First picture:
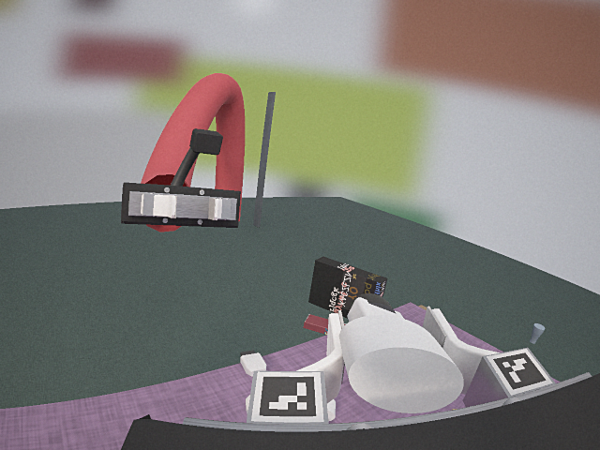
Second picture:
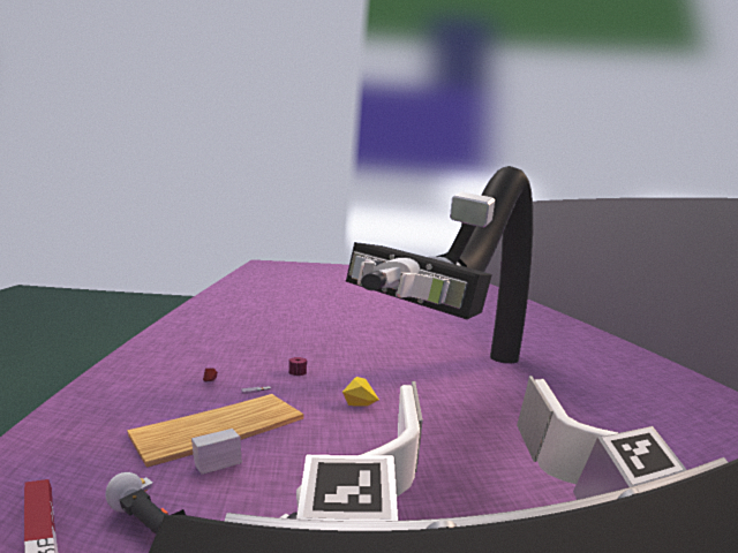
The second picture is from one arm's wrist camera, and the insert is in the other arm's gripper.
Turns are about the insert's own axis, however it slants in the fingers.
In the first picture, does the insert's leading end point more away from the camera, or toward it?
Away
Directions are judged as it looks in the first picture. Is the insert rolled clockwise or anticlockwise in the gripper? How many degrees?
24 degrees clockwise
